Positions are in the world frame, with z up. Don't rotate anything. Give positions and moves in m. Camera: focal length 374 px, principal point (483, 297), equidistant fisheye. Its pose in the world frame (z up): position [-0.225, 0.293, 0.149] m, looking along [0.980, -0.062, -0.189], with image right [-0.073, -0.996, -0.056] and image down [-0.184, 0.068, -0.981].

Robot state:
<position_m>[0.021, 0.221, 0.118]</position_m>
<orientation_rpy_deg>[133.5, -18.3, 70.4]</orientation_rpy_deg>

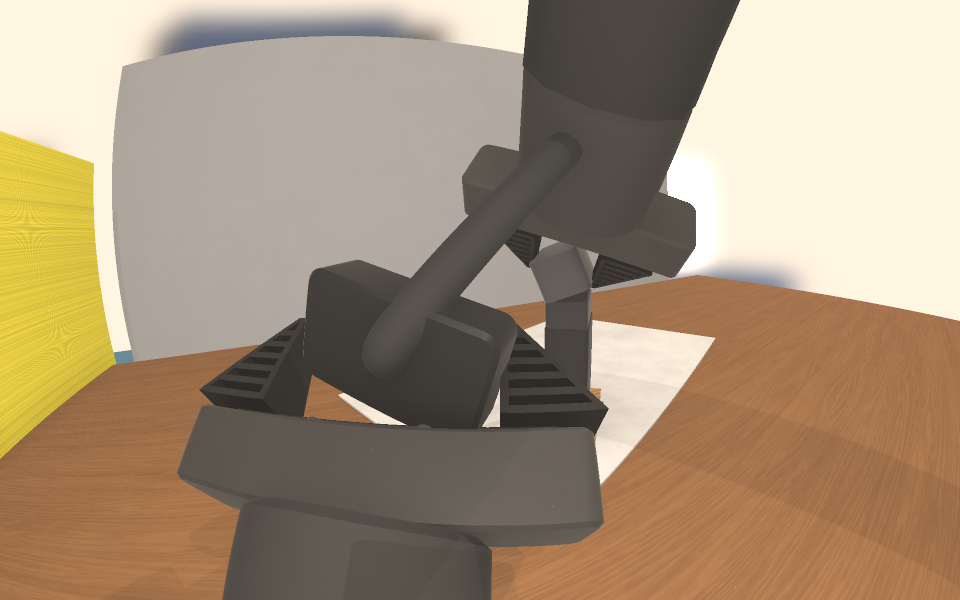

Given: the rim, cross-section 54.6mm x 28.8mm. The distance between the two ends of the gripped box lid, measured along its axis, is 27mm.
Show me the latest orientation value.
[133.5, -18.3, 70.4]
